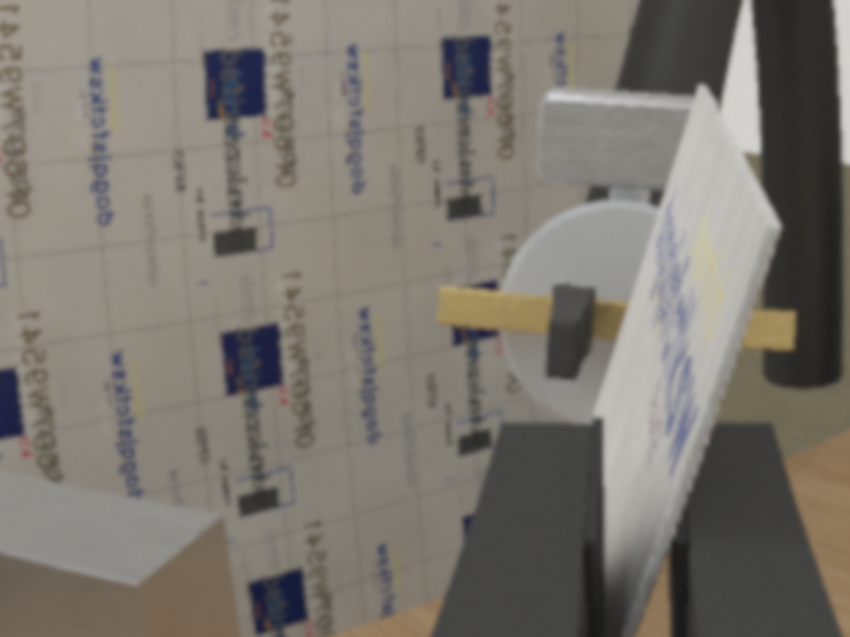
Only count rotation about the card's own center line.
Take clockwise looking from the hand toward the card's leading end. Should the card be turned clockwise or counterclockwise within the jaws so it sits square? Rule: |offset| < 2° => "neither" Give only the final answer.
counterclockwise
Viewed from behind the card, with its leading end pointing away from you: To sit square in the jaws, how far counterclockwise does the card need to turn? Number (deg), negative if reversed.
+17
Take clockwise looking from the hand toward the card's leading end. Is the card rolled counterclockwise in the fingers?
no
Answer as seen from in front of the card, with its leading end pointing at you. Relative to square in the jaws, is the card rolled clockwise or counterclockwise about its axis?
counterclockwise
